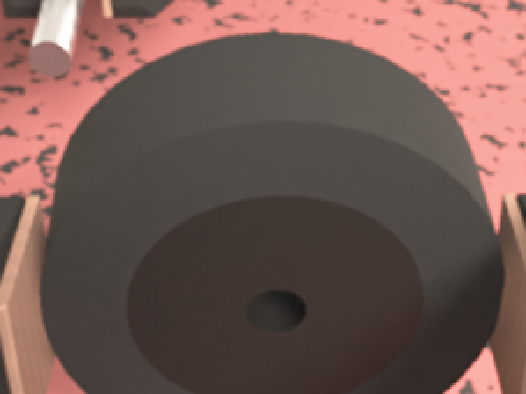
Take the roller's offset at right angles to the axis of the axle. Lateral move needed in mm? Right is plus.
-25 mm

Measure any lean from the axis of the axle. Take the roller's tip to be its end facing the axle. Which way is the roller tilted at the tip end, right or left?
Left

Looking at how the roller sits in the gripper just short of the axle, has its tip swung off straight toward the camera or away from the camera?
Its tip has swung 2° away from the camera.

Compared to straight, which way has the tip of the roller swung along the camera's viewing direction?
Away from the camera
